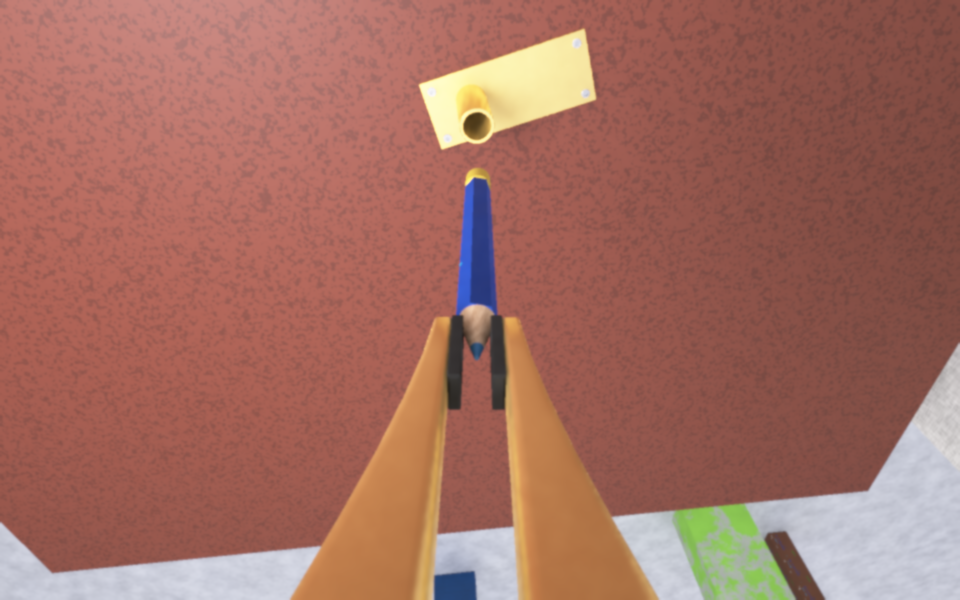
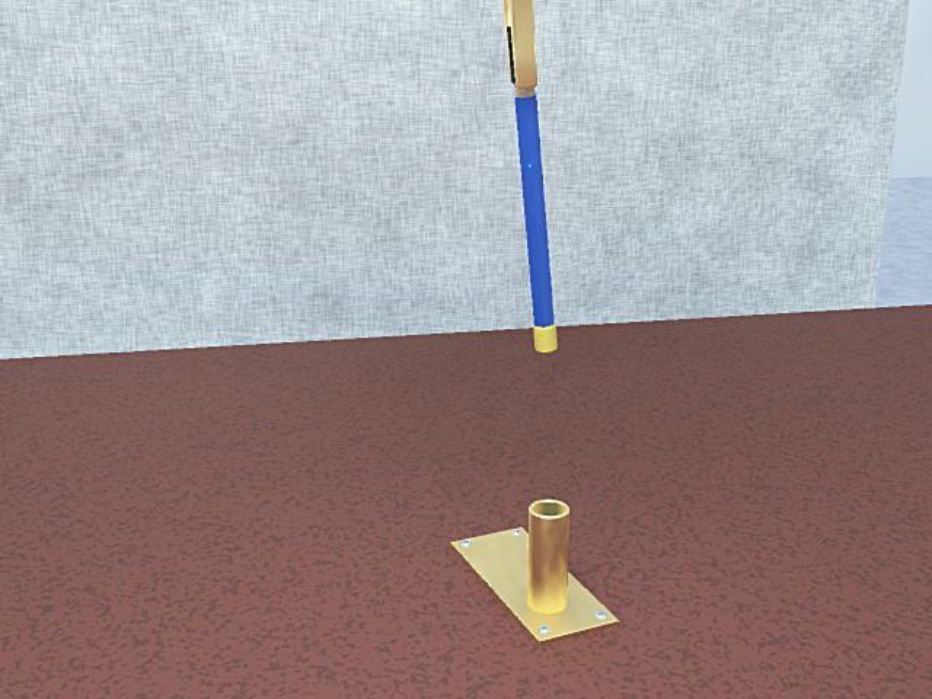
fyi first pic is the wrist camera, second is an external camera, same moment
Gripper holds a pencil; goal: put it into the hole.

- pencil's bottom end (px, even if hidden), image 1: (477, 179)
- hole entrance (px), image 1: (477, 126)
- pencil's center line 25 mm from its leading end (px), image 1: (477, 201)
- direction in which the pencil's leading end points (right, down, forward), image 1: [0.00, -0.49, 0.87]
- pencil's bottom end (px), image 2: (546, 349)
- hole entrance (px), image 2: (549, 508)
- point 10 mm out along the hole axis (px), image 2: (549, 486)
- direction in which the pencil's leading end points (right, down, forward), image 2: [0.10, 0.91, 0.40]
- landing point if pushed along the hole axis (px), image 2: (543, 513)
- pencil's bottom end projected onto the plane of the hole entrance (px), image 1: (467, 119)
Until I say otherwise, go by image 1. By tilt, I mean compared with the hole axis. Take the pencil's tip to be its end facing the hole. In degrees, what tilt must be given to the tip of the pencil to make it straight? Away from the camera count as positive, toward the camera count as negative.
-7°
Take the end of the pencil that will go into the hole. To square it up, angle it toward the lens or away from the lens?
Toward the lens
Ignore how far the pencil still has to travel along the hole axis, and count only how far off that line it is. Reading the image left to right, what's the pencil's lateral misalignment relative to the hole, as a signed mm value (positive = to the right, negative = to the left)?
-4.1 mm
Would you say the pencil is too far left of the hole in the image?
Yes
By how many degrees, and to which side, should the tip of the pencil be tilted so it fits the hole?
3° to the left
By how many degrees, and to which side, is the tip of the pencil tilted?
3° to the right
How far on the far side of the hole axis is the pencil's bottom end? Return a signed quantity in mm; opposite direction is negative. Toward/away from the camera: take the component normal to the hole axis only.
-4.4
